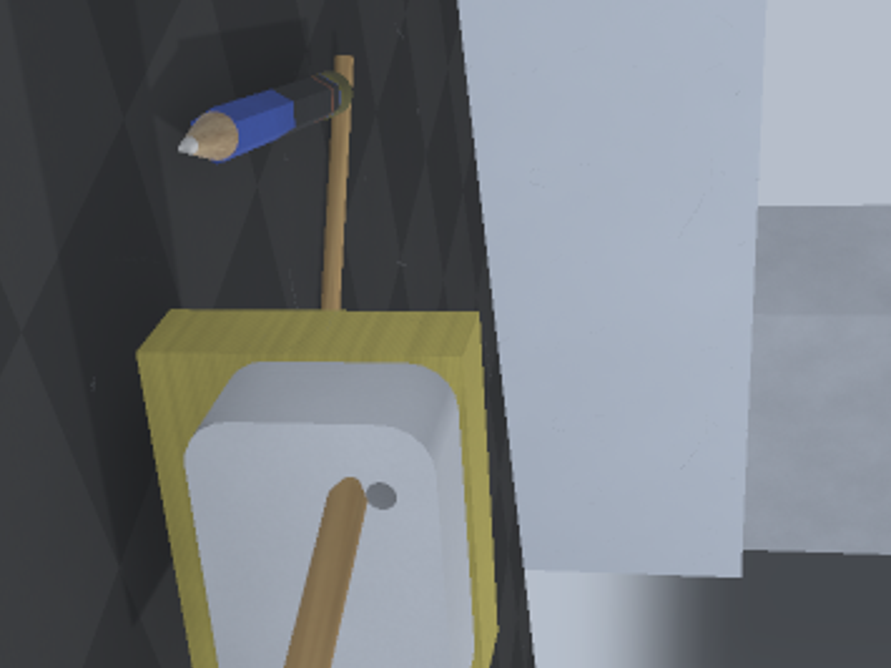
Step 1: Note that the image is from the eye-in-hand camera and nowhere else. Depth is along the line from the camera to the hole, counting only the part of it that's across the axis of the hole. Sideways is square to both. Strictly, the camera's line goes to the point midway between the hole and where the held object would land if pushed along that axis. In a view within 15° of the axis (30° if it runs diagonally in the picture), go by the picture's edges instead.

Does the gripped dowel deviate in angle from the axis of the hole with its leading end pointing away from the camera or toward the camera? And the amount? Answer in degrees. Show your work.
If it were straight, the gripped dowel would be seen about 33° from end-on
It's seen about 40° from end-on
Its rear end leans 40 - 33 = 7° away from the camera, so its leading end points toward the camera
Final answer: toward, 7°
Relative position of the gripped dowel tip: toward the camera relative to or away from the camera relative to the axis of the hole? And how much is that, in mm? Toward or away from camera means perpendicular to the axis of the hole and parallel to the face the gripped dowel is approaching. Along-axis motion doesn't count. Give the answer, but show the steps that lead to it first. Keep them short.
Leading end at (350, 484), hole at (381, 496)
Gap along the axis ≈ 50.7 mm
Pushed straight in, it lands at (434, 294)
Its miss has a component of 206.4 px toward the camera
Scale that way ≈ 6.34 px/mm
Offset = 206.4 / 6.34 = 32.6 mm
Final answer: toward, 32.6 mm
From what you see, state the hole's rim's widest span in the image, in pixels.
32 px
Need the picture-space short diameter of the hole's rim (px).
26 px
